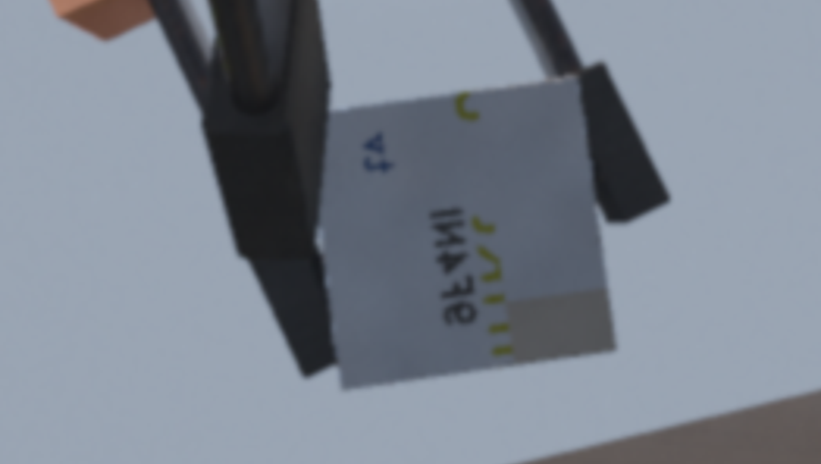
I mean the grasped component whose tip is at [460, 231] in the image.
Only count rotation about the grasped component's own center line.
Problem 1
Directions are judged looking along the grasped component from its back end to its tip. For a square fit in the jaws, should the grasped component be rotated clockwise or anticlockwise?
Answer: Clockwise
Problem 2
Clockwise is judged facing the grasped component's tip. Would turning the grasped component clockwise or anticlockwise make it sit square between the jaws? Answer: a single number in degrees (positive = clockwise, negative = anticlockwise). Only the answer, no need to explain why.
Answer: -18
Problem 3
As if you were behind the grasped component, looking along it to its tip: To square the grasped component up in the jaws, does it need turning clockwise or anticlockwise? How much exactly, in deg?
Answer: Clockwise, 18 degrees
